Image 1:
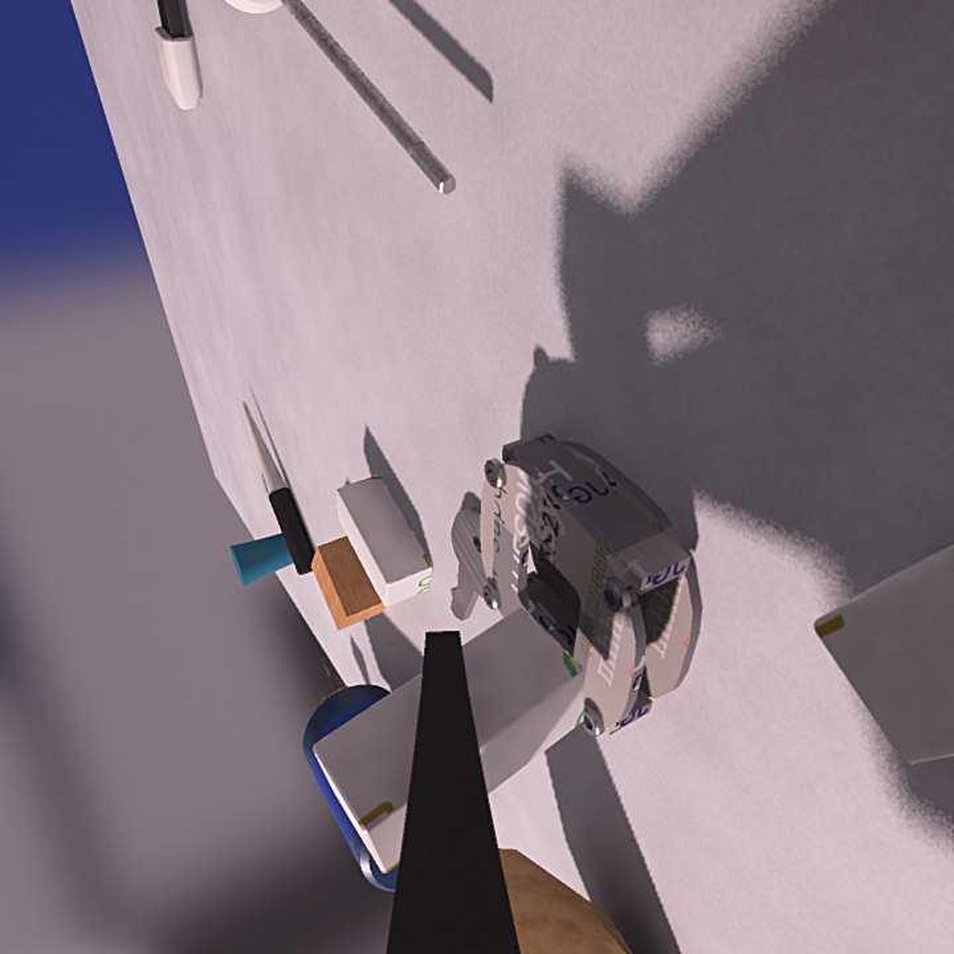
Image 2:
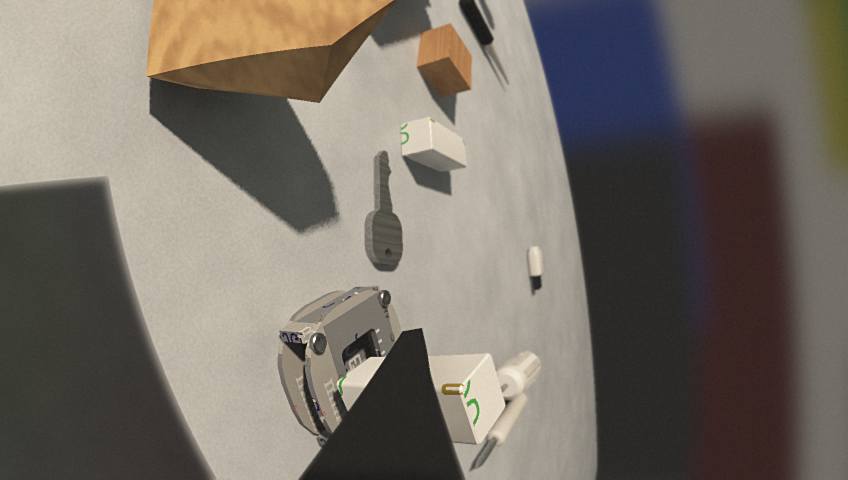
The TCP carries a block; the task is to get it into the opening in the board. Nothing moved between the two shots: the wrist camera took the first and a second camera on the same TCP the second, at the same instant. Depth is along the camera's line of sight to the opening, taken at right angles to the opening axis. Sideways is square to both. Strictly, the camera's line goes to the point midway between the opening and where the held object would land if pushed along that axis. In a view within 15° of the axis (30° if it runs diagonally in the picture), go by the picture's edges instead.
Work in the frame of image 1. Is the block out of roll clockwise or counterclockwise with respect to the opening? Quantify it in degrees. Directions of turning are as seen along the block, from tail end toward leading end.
0 deg
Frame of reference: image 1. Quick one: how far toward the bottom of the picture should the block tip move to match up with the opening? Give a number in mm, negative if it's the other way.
-9
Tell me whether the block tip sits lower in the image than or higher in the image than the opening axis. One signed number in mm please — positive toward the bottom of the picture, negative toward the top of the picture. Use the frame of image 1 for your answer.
+9
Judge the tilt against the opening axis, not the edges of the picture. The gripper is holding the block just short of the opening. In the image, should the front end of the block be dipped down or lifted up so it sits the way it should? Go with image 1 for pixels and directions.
down
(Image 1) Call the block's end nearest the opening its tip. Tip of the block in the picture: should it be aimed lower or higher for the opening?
lower
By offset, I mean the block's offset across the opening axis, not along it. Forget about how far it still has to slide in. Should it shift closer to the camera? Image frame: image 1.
No
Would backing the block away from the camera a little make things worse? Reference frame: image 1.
No
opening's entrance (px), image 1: (546, 597)
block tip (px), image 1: (552, 662)
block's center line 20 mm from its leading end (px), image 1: (440, 743)
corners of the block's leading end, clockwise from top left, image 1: (521, 606), (583, 667), (583, 718), (526, 658)
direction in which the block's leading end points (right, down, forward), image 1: [0.80, -0.46, 0.38]
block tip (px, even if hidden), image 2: (363, 392)
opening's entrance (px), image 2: (365, 364)
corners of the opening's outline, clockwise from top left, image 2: (340, 351), (374, 326), (387, 374), (356, 403)
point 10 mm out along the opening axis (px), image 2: (395, 366)
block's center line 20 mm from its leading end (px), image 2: (427, 396)
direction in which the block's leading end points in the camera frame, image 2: [-0.80, 0.19, 0.57]
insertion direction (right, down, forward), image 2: [-0.87, 0.10, 0.48]
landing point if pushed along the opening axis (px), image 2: (341, 389)
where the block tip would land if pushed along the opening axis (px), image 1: (592, 642)
